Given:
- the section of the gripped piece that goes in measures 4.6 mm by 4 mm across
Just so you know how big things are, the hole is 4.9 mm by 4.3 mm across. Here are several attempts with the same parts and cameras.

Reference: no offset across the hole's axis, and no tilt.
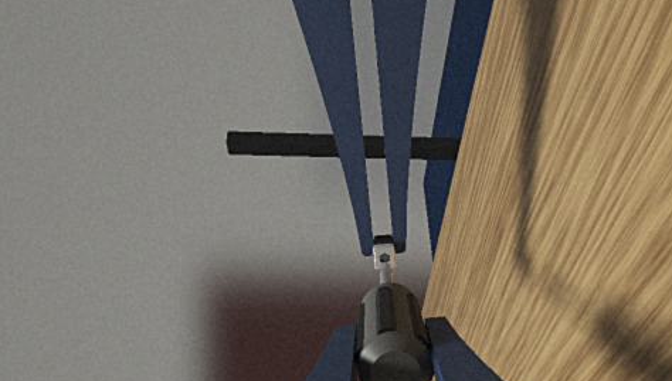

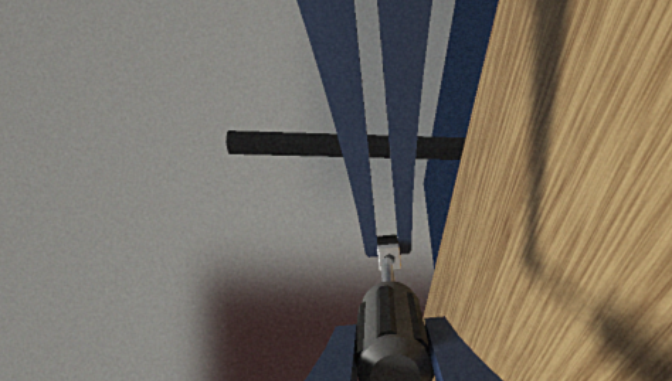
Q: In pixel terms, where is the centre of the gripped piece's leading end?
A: (387, 262)
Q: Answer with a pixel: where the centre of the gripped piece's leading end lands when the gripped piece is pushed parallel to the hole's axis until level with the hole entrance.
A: (386, 259)

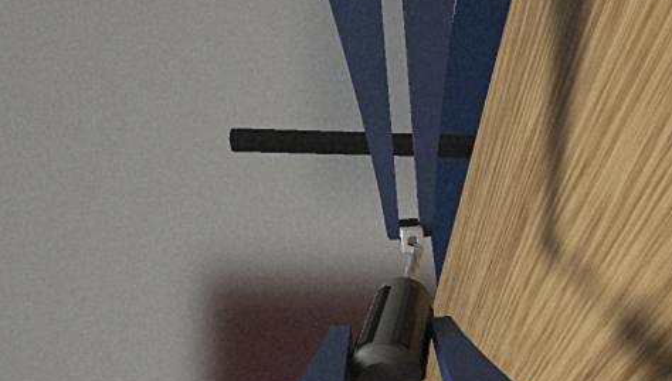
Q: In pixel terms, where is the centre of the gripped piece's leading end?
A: (417, 249)
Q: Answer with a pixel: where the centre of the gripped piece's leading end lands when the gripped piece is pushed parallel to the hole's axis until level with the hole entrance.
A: (416, 244)

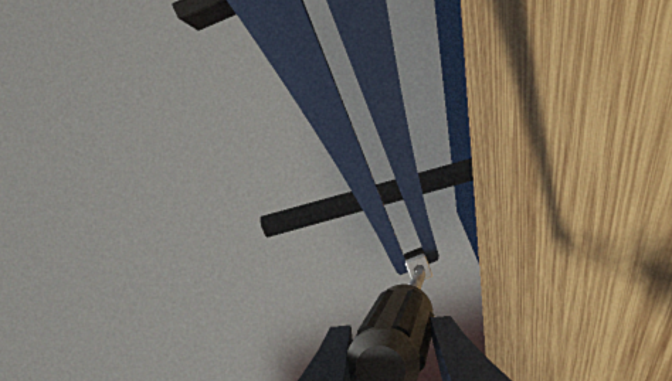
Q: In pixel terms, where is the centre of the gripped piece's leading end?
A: (420, 273)
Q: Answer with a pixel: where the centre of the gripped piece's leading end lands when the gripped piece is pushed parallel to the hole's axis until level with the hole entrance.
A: (419, 269)

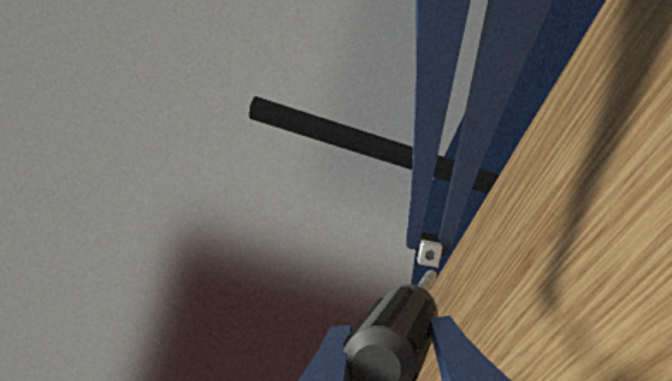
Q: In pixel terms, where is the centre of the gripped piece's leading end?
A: (431, 274)
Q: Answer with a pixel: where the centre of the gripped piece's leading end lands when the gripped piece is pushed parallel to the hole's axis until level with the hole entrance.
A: (428, 264)

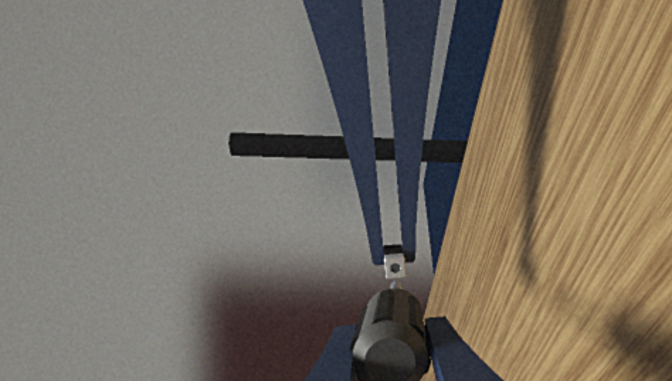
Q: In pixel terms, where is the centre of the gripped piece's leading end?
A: (396, 285)
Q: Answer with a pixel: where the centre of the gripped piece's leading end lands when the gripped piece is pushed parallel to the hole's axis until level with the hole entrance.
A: (394, 270)

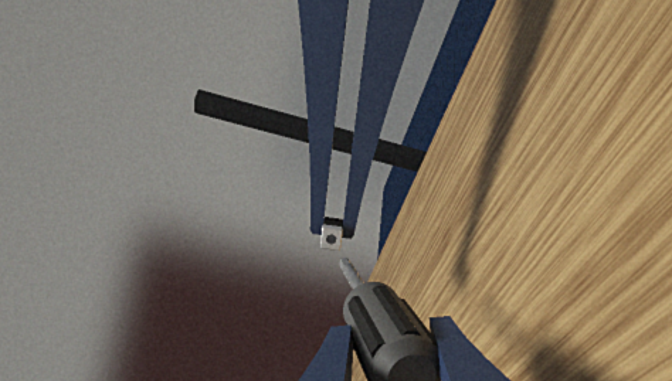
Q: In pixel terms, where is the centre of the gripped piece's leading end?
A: (344, 262)
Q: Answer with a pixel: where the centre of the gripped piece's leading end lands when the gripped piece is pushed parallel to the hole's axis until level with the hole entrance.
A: (344, 247)

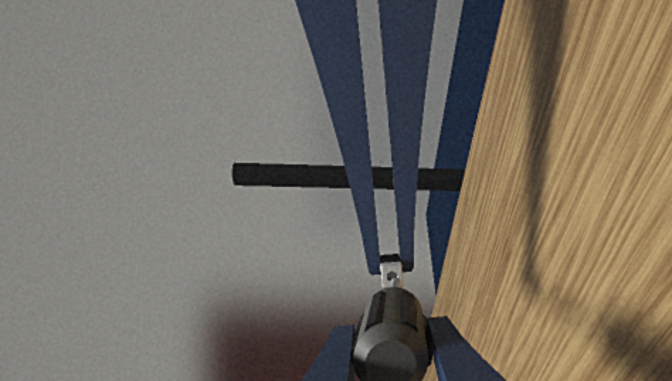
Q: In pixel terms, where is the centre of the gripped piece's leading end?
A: (396, 282)
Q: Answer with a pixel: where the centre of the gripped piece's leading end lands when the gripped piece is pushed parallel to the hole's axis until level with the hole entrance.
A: (395, 277)
